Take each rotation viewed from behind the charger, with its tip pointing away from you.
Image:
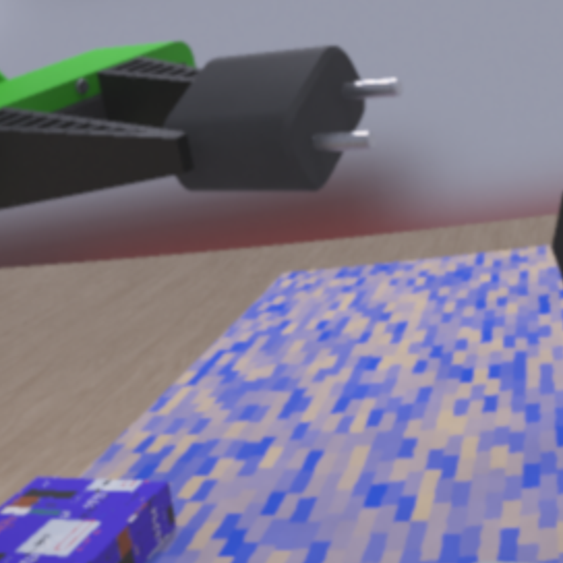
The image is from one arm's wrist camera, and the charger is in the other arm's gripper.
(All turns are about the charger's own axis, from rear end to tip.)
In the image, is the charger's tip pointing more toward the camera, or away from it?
Toward
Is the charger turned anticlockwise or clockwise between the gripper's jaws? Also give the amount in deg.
Clockwise, 25.0°
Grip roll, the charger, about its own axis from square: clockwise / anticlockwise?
Clockwise
